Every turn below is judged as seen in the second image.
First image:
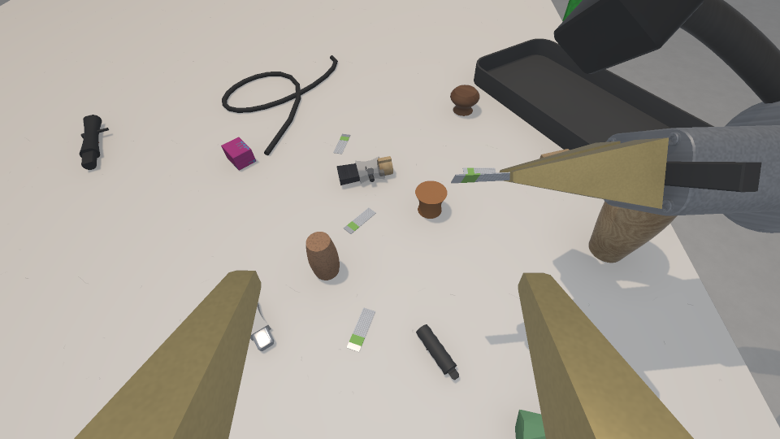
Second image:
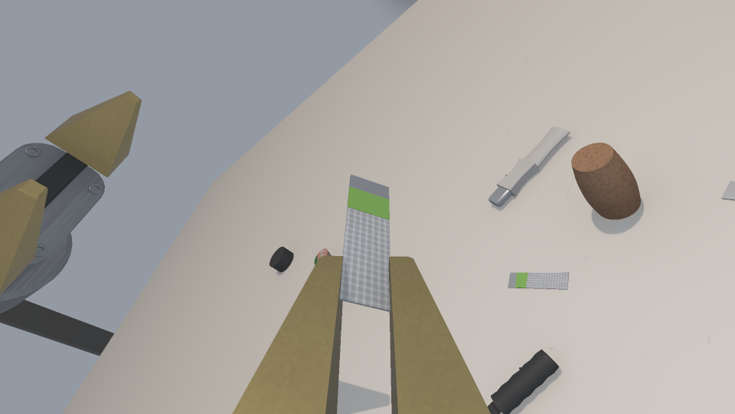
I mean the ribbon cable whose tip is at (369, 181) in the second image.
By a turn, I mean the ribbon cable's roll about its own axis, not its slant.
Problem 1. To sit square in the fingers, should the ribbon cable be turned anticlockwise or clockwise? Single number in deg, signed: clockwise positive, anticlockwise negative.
-23
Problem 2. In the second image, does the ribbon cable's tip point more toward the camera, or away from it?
away
